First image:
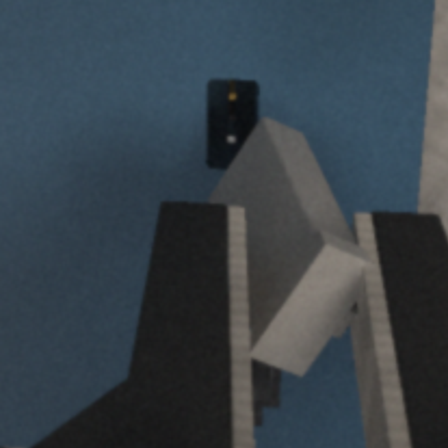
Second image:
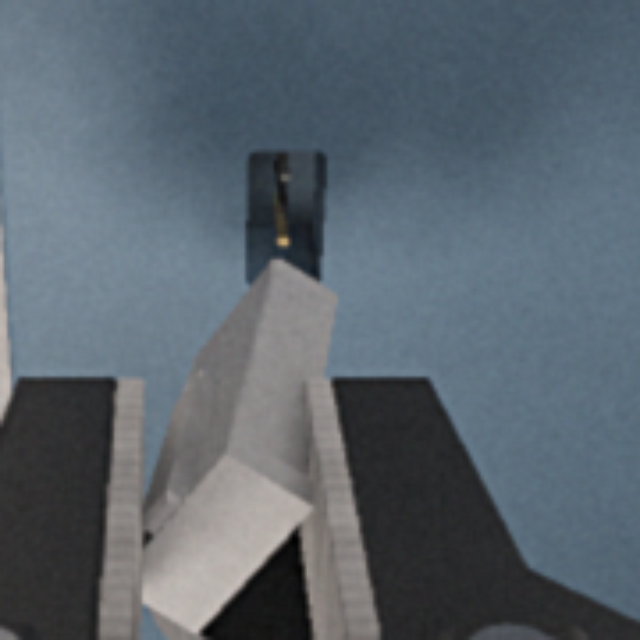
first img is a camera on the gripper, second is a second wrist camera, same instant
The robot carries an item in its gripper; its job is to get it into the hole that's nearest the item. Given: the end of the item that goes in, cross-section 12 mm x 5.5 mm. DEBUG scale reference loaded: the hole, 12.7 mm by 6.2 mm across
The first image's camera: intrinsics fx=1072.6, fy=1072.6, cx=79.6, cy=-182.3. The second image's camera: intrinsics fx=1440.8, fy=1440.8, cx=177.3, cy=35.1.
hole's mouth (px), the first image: (232, 125)
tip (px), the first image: (255, 166)
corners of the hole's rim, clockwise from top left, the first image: (206, 78), (259, 80), (257, 171), (206, 168)
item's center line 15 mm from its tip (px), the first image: (293, 261)
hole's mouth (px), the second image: (285, 220)
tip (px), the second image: (264, 328)
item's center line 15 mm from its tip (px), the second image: (229, 471)
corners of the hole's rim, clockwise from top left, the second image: (247, 150), (328, 150), (321, 286), (244, 286)
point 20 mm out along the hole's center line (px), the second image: (305, 385)
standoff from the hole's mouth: 11 mm
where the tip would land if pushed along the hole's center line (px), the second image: (257, 244)
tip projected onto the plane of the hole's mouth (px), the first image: (251, 110)
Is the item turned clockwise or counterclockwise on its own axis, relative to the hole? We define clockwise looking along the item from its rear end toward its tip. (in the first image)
clockwise
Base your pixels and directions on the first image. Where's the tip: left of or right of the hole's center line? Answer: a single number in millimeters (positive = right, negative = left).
2
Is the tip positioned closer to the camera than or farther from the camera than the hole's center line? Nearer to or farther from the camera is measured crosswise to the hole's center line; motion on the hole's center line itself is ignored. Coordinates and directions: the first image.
closer
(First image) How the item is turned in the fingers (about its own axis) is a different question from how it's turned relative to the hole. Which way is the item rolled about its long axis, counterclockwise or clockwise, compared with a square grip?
clockwise
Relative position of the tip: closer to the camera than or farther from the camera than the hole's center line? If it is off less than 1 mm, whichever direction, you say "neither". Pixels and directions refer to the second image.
farther
